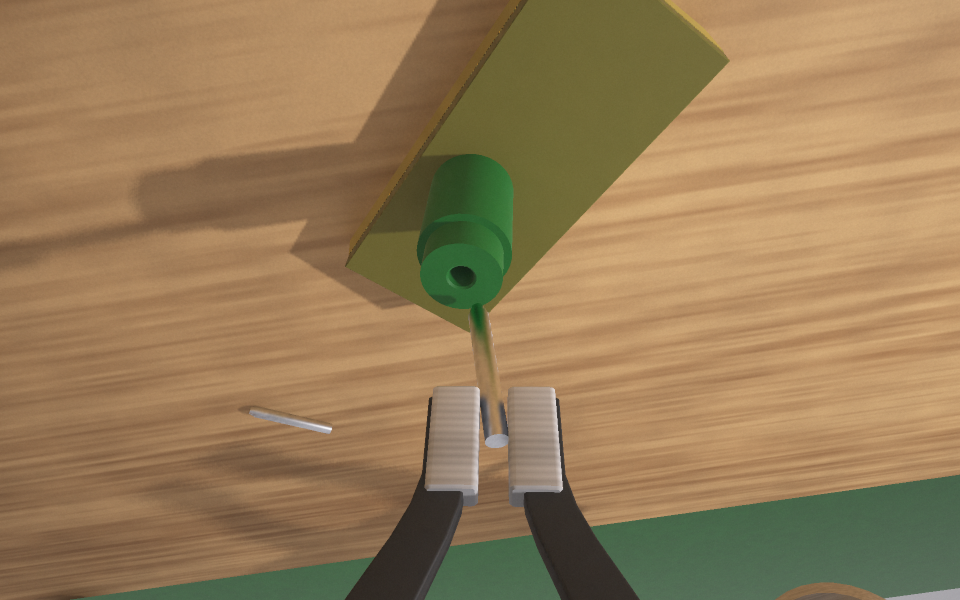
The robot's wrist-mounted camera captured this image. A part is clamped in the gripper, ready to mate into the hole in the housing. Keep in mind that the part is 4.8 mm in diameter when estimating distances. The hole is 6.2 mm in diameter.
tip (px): (477, 307)
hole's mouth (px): (461, 277)
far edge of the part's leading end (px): (476, 311)
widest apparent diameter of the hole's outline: 26 px
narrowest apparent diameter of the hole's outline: 20 px
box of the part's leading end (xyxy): [471, 303, 483, 311]
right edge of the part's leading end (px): (483, 307)
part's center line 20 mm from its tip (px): (487, 373)
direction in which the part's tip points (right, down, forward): [-0.11, -0.69, 0.71]
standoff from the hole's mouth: 3.3 mm
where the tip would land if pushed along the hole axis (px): (478, 298)
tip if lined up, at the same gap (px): (460, 286)
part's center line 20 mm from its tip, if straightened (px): (471, 369)
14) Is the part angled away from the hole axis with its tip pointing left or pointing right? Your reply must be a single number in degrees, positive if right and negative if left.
-9.6
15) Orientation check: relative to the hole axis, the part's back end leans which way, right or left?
right
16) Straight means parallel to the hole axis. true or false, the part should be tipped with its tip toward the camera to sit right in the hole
false
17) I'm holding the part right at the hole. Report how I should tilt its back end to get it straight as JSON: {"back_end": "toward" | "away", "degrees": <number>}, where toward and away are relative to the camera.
{"back_end": "toward", "degrees": 3.0}
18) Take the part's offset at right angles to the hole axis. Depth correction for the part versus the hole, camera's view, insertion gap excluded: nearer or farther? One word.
nearer
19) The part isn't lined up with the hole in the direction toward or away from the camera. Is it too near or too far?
Too far
